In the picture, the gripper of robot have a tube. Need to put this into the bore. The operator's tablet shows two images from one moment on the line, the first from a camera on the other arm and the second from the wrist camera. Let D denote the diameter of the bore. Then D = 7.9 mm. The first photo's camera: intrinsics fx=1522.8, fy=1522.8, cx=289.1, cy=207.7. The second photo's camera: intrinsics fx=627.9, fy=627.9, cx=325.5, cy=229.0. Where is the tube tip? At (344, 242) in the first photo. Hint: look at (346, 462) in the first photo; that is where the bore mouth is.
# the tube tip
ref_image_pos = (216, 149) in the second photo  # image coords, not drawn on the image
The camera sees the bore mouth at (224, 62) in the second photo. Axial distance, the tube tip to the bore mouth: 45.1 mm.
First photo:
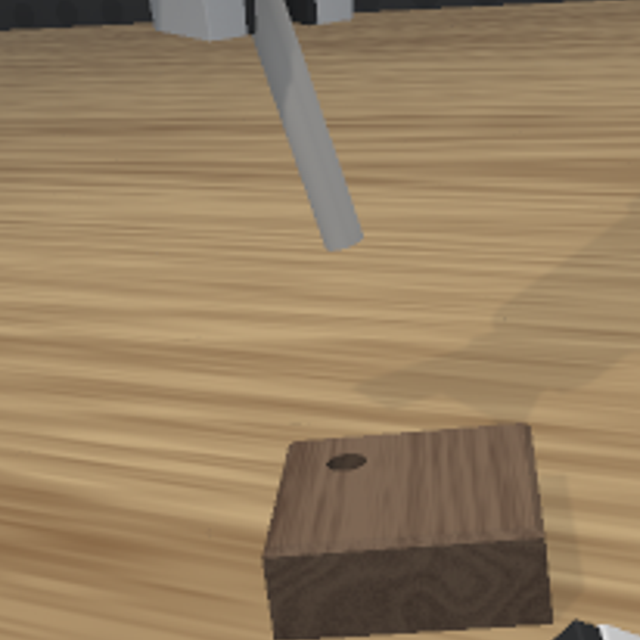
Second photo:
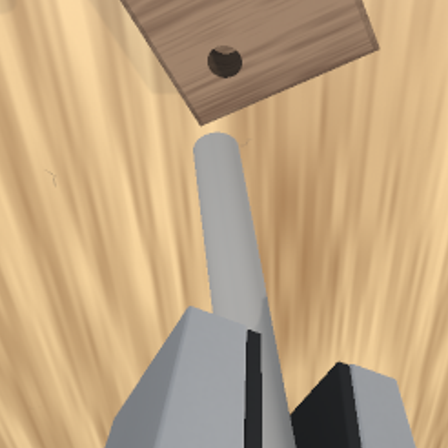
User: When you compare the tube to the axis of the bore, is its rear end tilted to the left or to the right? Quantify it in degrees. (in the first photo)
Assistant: Left, 11 degrees
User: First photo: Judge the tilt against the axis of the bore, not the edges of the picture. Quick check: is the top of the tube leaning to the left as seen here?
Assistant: Yes.
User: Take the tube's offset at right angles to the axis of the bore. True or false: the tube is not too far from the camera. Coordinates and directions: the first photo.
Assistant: True
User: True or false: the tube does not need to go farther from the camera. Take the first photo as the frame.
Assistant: False
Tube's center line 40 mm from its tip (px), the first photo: (275, 40)
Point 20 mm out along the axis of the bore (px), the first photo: (334, 366)
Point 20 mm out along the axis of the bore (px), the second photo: (223, 105)
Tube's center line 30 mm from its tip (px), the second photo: (238, 295)
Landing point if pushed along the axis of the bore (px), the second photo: (220, 39)
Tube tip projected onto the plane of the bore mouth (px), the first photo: (372, 463)
